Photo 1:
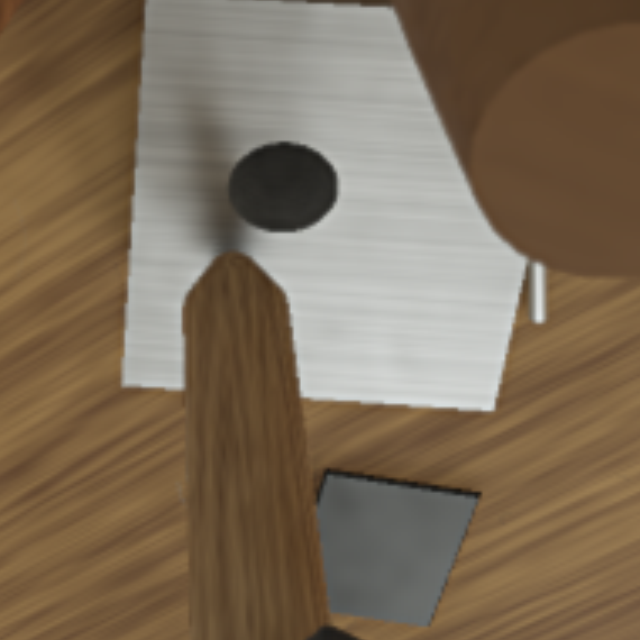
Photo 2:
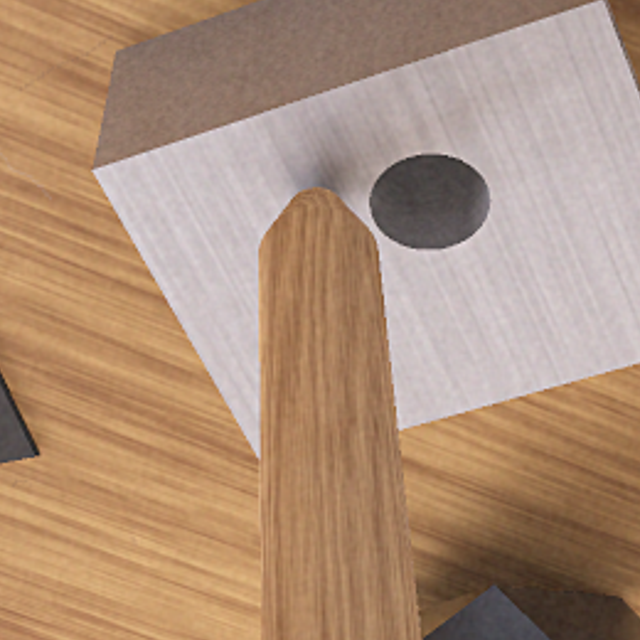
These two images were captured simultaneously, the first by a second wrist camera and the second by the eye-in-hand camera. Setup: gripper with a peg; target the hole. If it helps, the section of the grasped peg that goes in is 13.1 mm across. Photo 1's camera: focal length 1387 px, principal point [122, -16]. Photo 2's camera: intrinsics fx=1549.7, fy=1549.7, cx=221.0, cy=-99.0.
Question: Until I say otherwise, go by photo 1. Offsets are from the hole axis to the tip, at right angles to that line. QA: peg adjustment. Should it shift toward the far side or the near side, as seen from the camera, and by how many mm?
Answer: Near side, 11.0 mm
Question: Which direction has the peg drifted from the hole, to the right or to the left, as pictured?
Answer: It has drifted to the left.
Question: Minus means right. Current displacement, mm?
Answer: 7.0 mm
